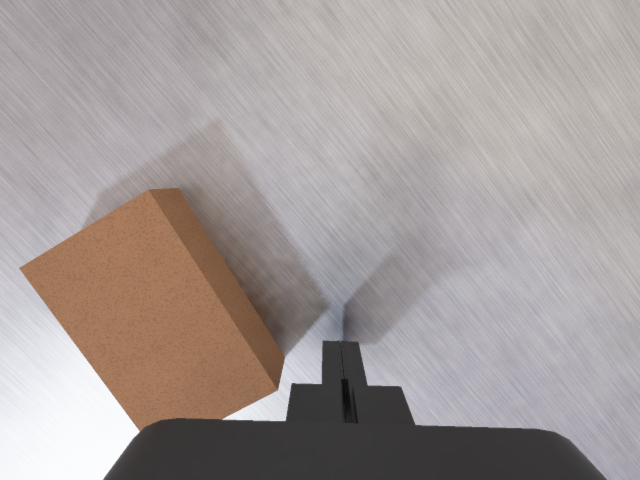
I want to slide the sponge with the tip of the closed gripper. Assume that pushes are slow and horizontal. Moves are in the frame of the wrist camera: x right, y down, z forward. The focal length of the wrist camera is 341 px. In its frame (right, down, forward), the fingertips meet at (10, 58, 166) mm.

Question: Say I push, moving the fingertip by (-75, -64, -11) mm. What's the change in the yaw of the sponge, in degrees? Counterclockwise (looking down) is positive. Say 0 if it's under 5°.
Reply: 12
